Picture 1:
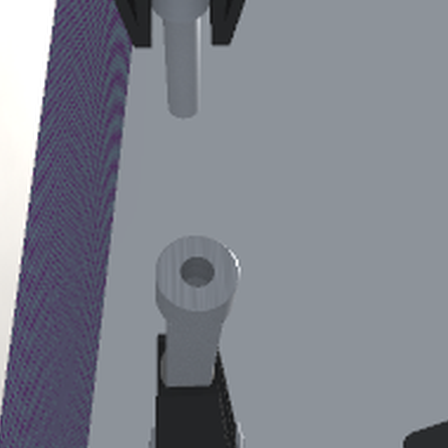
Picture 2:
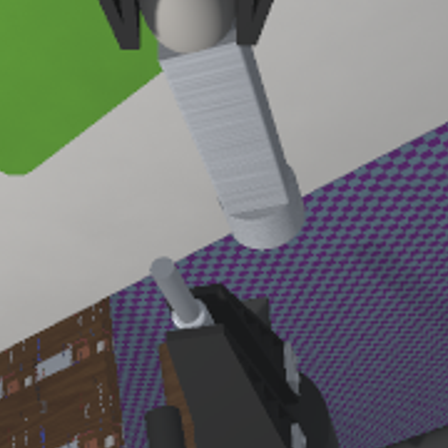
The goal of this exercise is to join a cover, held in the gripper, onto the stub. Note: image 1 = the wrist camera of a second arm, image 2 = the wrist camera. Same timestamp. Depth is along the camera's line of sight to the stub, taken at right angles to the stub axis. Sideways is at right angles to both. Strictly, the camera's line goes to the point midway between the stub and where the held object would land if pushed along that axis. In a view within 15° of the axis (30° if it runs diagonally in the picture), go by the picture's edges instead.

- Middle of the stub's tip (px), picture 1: [183, 106]
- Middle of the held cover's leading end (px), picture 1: [197, 271]
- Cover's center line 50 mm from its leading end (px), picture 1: [188, 351]
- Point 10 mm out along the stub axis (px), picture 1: [184, 135]
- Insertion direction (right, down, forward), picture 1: [0.00, -0.49, -0.87]
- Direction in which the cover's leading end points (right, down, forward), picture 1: [0.05, -0.46, -0.88]
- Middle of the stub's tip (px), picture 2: [162, 267]
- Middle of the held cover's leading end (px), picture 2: [267, 218]
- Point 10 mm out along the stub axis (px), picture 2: [150, 248]
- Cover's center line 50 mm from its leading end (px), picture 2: [210, 62]
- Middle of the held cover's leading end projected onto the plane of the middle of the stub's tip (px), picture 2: [279, 254]
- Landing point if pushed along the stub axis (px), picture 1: [197, 229]

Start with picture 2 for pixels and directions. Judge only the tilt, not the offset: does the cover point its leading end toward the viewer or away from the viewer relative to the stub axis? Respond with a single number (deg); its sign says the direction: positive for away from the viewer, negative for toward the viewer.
-3

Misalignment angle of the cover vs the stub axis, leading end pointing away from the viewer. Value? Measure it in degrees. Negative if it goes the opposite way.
-3

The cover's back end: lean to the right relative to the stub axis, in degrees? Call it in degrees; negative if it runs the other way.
-1

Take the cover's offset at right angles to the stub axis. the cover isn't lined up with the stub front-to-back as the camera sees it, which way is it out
forward, toward the camera

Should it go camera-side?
No.
